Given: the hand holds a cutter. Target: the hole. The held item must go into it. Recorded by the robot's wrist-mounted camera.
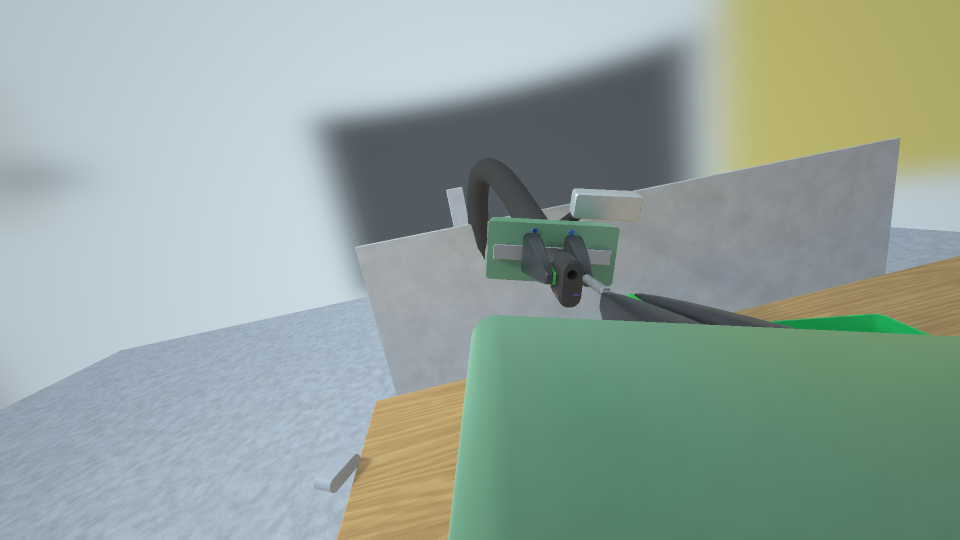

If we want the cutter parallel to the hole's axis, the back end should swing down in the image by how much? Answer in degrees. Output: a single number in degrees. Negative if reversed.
2
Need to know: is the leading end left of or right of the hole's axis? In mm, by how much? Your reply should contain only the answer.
right, 2.2 mm
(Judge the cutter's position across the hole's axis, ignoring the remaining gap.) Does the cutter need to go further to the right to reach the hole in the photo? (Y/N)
N
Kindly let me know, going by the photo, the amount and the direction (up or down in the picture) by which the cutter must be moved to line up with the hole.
Down, 3.8 mm
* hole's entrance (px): (572, 275)
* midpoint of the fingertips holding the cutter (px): (621, 301)
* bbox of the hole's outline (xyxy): [567, 270, 577, 280]
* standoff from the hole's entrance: 23.4 mm
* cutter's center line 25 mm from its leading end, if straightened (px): (600, 291)
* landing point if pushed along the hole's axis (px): (576, 269)
